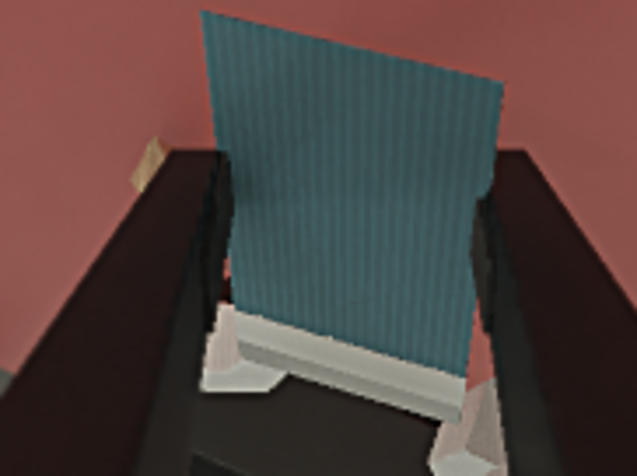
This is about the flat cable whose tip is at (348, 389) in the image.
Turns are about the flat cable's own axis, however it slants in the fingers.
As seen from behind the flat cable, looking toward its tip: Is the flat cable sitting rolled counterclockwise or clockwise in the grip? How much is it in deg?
clockwise, 20 deg

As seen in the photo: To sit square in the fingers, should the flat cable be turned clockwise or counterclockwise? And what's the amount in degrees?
counterclockwise, 20 deg

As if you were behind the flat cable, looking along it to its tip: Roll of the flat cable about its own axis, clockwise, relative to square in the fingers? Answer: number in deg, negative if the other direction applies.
20
